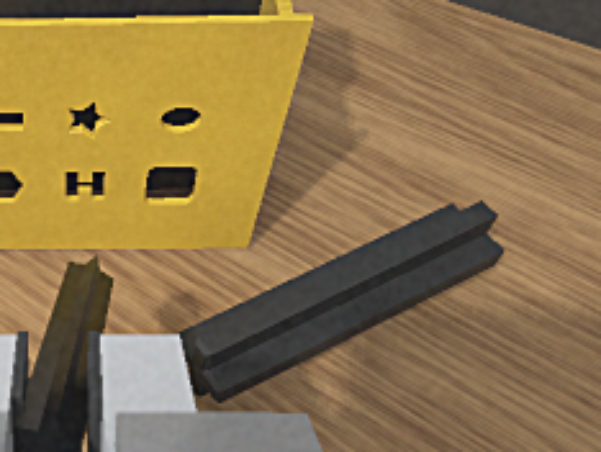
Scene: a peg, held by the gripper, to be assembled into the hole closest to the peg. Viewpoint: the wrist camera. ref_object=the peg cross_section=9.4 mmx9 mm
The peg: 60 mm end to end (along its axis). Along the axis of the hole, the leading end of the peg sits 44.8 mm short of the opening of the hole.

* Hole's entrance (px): (86, 121)
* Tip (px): (88, 277)
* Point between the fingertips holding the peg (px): (58, 379)
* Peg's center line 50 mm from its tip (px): (54, 407)
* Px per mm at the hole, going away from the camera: 3.6
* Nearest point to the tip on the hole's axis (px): (88, 276)
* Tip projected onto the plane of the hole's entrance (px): (86, 121)
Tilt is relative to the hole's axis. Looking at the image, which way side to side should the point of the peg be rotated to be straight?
Left
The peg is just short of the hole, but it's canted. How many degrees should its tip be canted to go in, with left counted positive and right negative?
+6°
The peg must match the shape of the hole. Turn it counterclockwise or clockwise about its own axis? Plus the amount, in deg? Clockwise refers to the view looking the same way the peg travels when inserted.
0 deg
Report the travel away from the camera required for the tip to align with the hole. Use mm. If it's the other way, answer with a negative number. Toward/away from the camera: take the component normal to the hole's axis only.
-0.1
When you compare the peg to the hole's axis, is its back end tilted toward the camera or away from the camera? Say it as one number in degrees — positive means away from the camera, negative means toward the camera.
-29
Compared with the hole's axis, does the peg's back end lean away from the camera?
No
